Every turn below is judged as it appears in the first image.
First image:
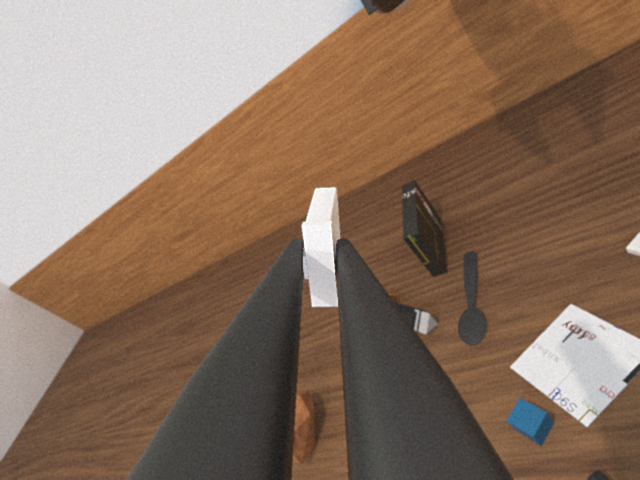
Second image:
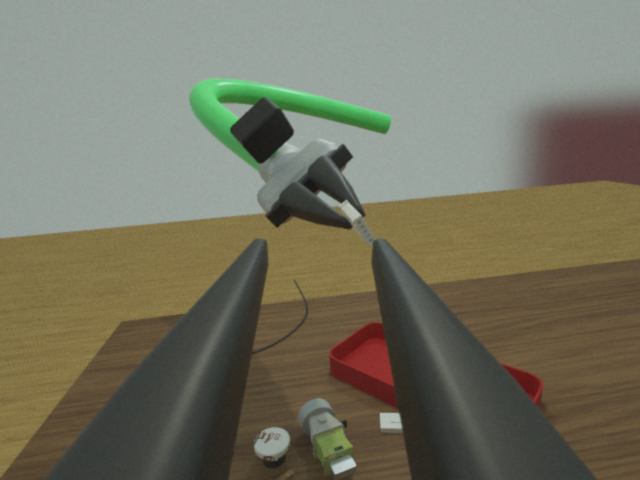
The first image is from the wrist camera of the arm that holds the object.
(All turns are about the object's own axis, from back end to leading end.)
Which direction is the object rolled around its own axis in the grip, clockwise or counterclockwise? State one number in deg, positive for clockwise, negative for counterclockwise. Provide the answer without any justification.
-5
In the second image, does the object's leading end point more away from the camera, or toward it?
toward
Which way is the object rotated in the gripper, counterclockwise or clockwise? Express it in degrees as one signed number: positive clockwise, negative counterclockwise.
-5
